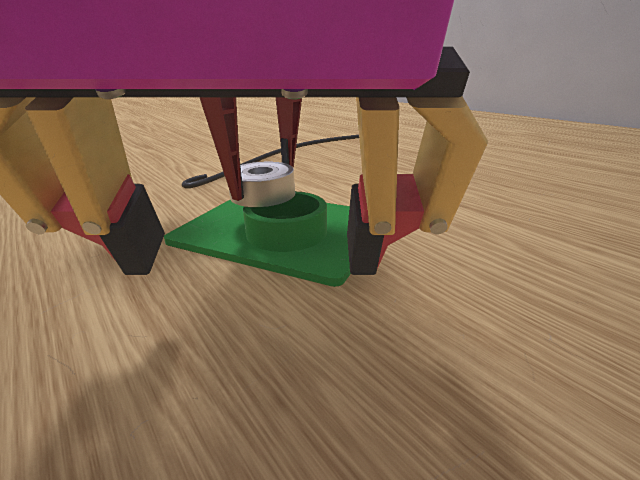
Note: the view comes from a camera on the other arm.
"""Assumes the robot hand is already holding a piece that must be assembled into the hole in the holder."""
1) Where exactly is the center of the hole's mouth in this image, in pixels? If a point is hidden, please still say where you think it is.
[285, 204]
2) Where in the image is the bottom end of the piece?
[263, 194]
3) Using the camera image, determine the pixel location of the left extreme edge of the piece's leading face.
[230, 197]
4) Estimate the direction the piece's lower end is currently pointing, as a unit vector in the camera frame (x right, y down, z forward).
[0.04, 0.88, 0.47]
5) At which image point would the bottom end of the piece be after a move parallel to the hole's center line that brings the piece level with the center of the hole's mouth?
[263, 198]
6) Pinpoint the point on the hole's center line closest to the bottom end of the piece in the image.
[284, 201]
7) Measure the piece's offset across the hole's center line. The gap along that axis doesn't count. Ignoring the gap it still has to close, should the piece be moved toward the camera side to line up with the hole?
Yes
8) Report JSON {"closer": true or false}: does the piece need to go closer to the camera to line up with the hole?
{"closer": true}
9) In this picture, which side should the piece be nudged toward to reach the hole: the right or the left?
It should be nudged toward the right.
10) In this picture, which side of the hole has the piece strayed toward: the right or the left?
It has strayed toward the left.
